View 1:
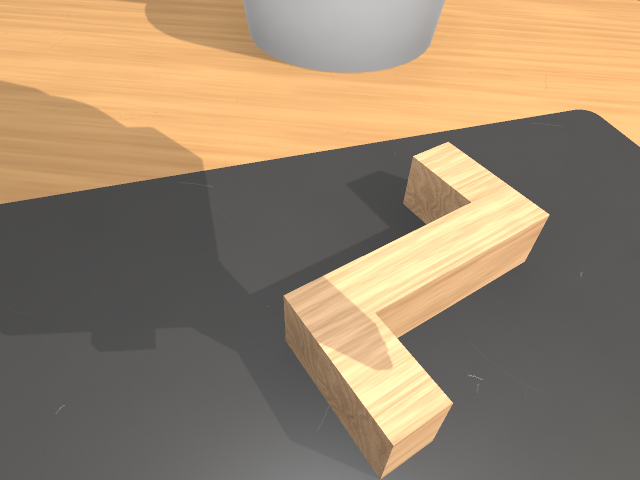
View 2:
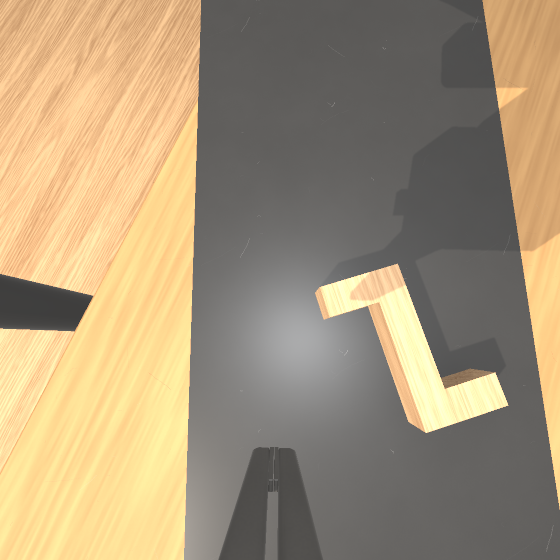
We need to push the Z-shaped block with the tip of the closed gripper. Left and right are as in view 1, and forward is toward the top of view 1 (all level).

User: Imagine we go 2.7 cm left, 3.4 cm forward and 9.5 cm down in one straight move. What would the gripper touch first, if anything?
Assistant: Nothing
